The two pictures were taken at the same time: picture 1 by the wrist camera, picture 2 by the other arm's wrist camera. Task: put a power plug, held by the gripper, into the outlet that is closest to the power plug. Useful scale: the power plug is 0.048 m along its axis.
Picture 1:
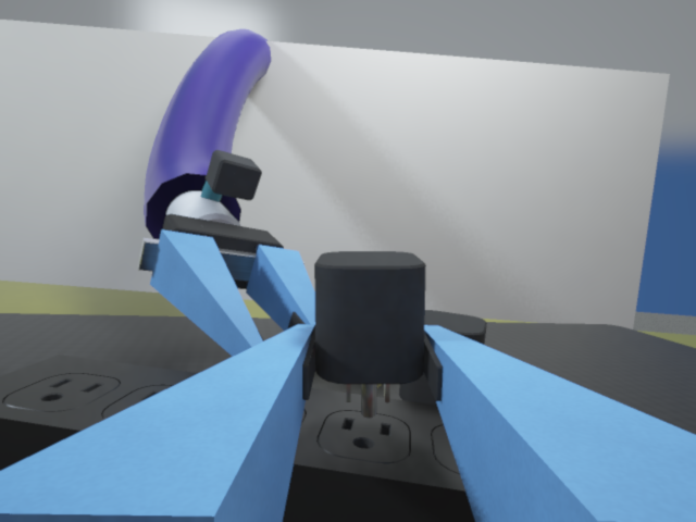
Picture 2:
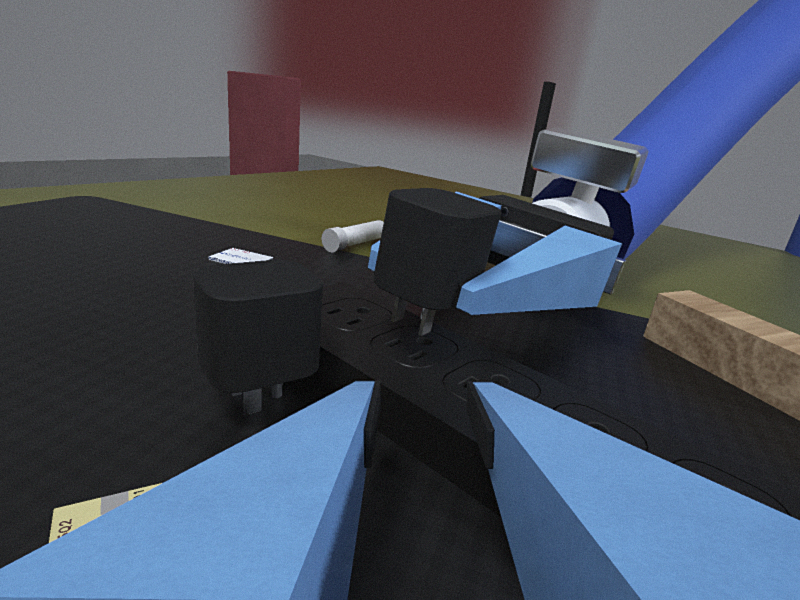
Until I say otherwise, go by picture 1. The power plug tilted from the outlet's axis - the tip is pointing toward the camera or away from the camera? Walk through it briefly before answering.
Tip at (368, 406)
30 mm back along its center line: (368, 315)
If it were straight, that would be at (376, 314)
The difference has a component of 0.9 px toward the camera
At about 0.68 px/mm, that's 0.9 / 0.68 = 1.3 mm
Its rear end leans asin(1.3 / 30) = 2° that way, so its tip points away from the camera
So: away
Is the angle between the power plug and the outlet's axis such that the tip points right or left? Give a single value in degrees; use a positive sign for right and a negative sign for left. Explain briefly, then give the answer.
Tip at (368, 406)
30 mm back along its center line: (368, 315)
If it were straight, that would be at (376, 314)
The difference has a component of 7.4 px left
At about 3.19 px/mm, that's 7.4 / 3.19 = 2.3 mm
Its rear end leans asin(2.3 / 30) = 4° that way, so its tip points right
So: 4
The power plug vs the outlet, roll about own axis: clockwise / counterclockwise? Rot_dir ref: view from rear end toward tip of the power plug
counterclockwise
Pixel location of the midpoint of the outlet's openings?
(365, 433)
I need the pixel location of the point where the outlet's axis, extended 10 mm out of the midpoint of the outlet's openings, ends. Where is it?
(368, 404)
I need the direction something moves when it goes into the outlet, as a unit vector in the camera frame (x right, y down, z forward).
[-0.08, 0.99, 0.09]
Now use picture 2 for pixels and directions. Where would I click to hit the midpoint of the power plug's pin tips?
(417, 323)
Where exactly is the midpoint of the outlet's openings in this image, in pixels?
(414, 344)
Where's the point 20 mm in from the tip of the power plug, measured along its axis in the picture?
(429, 275)
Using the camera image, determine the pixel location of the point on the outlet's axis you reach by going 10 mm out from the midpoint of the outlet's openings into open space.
(418, 322)
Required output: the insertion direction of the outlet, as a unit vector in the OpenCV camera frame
[-0.11, 0.91, 0.39]
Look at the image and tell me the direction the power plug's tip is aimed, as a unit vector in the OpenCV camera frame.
[-0.20, 0.89, 0.40]
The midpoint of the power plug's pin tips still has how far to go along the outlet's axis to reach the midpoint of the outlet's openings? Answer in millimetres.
9.4 mm
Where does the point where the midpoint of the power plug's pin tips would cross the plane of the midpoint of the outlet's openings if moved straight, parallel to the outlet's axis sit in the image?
(414, 344)
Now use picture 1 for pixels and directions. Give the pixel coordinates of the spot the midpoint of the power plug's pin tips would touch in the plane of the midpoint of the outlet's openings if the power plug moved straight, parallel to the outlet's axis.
(365, 433)
